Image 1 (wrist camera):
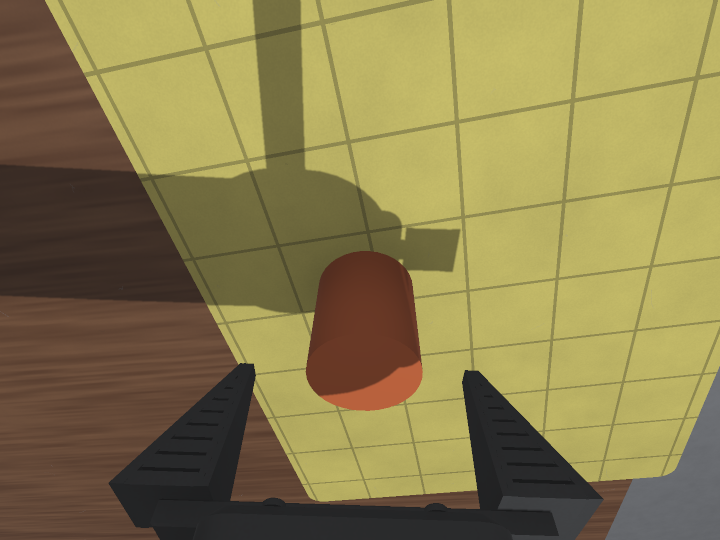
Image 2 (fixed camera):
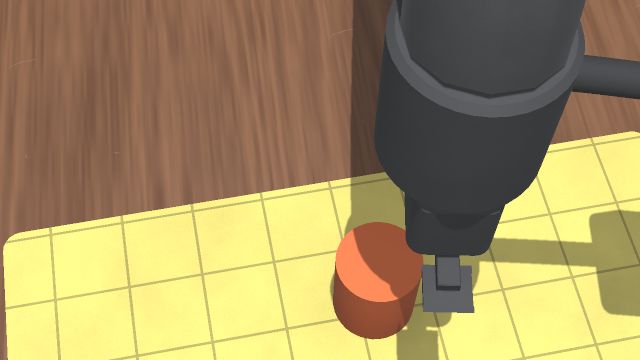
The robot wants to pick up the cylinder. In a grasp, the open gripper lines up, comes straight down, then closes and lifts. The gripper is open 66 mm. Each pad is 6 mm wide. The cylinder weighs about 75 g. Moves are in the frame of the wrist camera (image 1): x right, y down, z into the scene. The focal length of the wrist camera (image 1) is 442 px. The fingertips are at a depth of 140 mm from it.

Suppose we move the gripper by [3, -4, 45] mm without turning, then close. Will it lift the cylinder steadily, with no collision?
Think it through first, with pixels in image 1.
Open fingertips: [287, 336] and [445, 341]
Their height above the table: 34 mm
Way in: clear.
The fingers overlap it by 18 mm from their tips.
Width at the pads: 44 mm
Once gripped, the pads press on it head-on.
Weight: about 75 g
Center of mass: [364, 327], 1 mm horizontally from the middle of where it's gripped
The pads can hold that.
Answer: Yes

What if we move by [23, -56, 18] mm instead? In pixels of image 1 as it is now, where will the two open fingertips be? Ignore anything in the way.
[331, 200] and [516, 206]

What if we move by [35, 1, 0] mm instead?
[363, 372] and [573, 379]
